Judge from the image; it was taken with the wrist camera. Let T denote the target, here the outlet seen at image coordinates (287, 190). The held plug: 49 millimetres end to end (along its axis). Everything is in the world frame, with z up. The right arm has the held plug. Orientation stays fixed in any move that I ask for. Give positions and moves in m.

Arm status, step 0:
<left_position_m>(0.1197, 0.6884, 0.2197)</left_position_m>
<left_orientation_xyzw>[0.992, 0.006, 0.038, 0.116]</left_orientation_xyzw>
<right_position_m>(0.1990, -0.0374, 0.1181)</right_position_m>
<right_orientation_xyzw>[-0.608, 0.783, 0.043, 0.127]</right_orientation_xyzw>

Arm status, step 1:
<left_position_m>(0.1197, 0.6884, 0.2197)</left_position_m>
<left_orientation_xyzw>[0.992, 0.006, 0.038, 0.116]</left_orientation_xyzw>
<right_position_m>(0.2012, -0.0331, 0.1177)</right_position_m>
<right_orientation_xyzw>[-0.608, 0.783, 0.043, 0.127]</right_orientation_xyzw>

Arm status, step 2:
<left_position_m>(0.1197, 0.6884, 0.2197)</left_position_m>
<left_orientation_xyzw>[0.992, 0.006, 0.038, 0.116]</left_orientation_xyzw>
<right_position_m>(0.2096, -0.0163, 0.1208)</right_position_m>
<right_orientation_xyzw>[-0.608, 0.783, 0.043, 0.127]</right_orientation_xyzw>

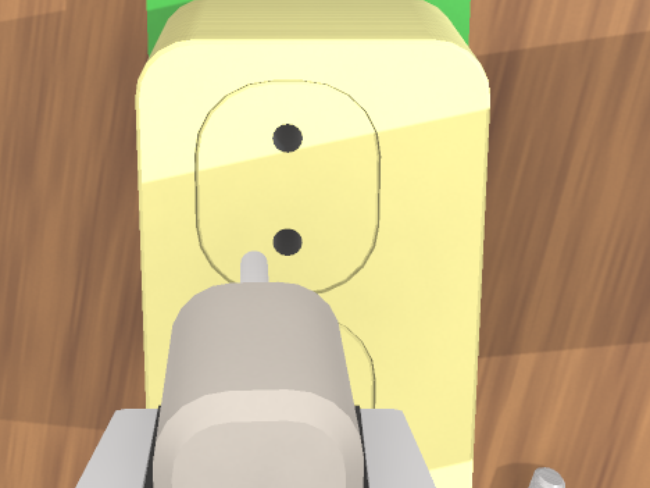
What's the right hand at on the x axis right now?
0.2096
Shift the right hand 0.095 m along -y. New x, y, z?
(0.2096, -0.1113, 0.1208)
